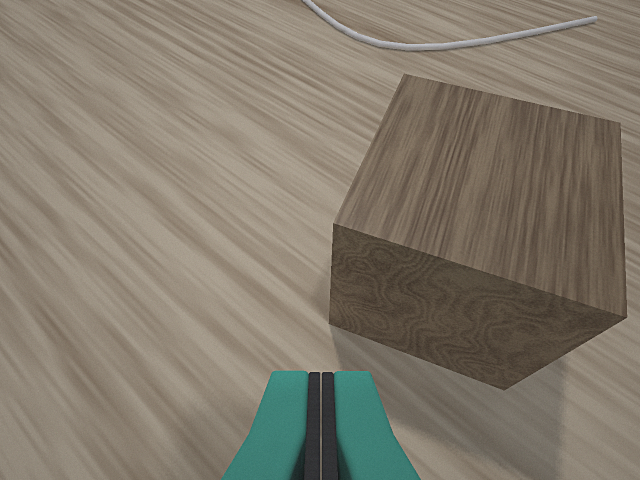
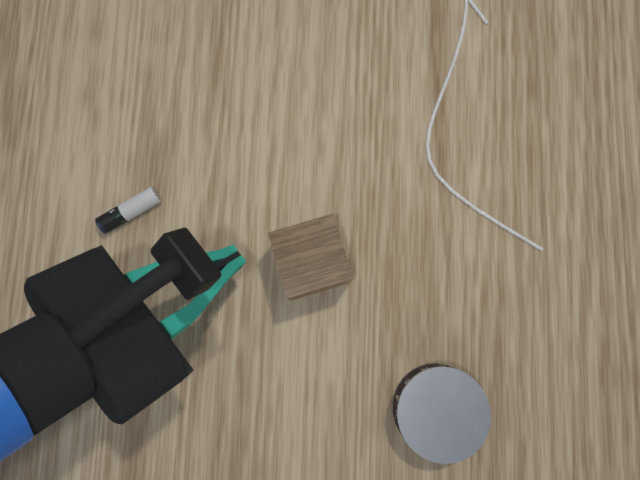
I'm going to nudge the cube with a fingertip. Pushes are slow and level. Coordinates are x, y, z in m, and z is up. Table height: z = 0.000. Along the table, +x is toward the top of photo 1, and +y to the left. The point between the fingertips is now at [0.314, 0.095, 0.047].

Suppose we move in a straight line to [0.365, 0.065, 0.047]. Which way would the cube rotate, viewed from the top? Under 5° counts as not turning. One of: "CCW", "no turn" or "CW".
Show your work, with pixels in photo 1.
The push goes from [321, 402] to [427, 211].
In photo 1, it goes mostly up.
The center of mass is at [455, 236]. Projected to the push's height, it's at [471, 204].
The push's line passes left of the center of mass.
Pushing up, left of the center of mass, turns it clockwise.
Answer: CW

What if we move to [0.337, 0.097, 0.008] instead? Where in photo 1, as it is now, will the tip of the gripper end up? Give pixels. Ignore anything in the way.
[315, 353]
